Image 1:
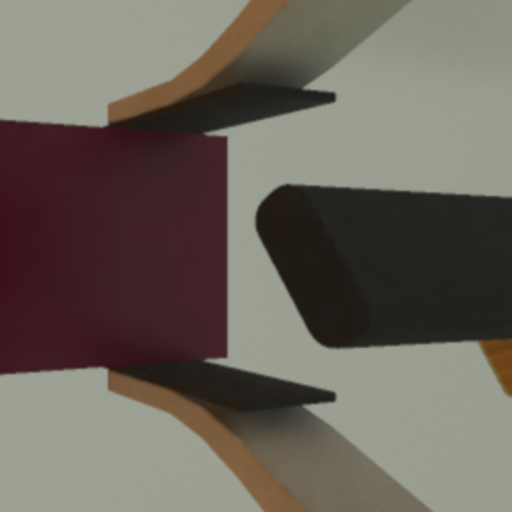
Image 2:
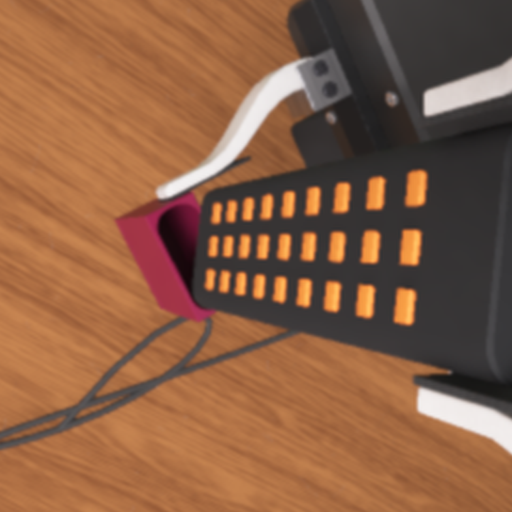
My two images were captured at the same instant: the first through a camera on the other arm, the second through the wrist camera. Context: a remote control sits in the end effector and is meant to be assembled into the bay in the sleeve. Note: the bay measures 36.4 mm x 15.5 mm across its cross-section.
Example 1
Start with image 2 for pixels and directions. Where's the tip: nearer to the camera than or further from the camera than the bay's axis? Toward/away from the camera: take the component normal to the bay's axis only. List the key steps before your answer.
Image 2: tip at [220, 249], bay at [196, 257]
Image 1: tip at [305, 263], bay at [193, 247]
Let g be the gap along the axis, d the offset away from image 2's camera, and s the offset downward in image 2
s ≈ -3.0 mm
In image 2 it looks 6.8 mm out along the axis: 0.29 g + 0.96 d + 0.02 s = 6.8
In image 1 it looks 21.1 mm out along the axis: 0.76 g + 0.56 d - 0.34 s = 21.1
Solving: g = 27.2 mm, d = -1.1 mm
Answer: nearer
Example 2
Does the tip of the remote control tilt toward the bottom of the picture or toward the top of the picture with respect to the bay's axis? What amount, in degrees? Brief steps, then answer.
Tip at [220, 249]
50 mm back along its center line: [288, 250]
If it were straight, that would be at [289, 252]
The difference has a component of 2.3 px toward the top of the picture
At about 4.34 px/mm, that's 2.3 / 4.34 = 0.5 mm
Its tail end leans asin(0.5 / 50) = 1° that way, so its tip points toward the bottom of the picture
Answer: 1° down
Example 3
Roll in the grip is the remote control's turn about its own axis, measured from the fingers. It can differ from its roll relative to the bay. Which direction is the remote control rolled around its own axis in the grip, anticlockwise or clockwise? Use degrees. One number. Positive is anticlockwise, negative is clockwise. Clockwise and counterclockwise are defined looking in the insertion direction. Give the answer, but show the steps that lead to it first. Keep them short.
Across its tip, its midline runs from [214, 307] to [226, 190]
Square in the fingers, that would run from [219, 307] to [221, 190]
So it's rolled about 5° clockwise
Answer: -5
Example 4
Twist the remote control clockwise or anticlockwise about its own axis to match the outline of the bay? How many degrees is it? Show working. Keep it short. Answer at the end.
Across its tip, its midline runs from [214, 307] to [226, 190]
Matched to the bay, that would run from [245, 300] to [193, 196]
So it's rolled about 34° clockwise
Answer: 34° anticlockwise
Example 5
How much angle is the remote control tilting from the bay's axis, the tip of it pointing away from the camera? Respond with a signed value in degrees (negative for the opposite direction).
0
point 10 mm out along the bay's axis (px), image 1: [235, 247]
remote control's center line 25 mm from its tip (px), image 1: [392, 263]
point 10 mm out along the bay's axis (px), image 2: [205, 258]
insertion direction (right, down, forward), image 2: [-0.37, -0.04, 0.93]
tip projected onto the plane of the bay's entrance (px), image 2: [193, 247]
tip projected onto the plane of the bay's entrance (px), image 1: [195, 264]
